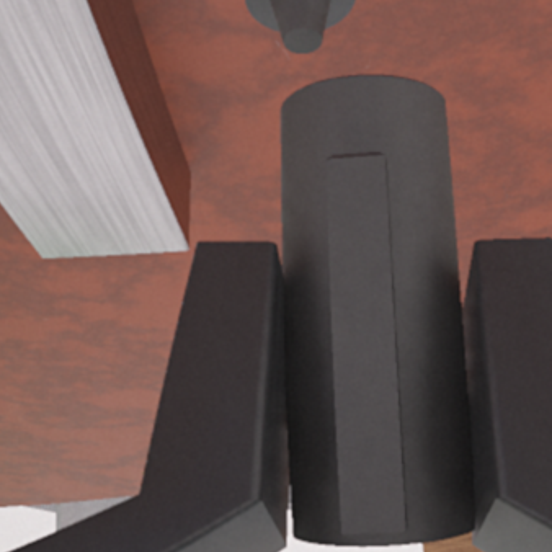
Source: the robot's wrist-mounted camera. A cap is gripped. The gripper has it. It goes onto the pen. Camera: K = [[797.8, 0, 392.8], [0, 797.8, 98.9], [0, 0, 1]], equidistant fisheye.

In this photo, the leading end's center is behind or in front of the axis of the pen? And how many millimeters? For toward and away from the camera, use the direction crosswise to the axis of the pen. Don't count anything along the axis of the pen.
behind, 0.3 mm
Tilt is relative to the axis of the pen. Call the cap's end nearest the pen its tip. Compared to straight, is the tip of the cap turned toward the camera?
Yes
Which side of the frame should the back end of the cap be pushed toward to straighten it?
Right
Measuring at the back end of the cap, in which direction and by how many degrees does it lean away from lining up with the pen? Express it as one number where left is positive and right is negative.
+3.1°
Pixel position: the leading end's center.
(363, 106)
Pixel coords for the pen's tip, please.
(302, 41)
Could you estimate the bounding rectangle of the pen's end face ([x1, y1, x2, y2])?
[283, 28, 322, 54]
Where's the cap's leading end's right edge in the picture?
(445, 103)
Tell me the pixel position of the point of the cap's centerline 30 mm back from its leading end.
(378, 430)
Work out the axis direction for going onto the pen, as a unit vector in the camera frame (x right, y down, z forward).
[-0.11, -0.79, 0.60]
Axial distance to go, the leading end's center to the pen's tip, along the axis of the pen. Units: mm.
8.7 mm
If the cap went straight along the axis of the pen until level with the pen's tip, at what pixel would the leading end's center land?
(355, 38)
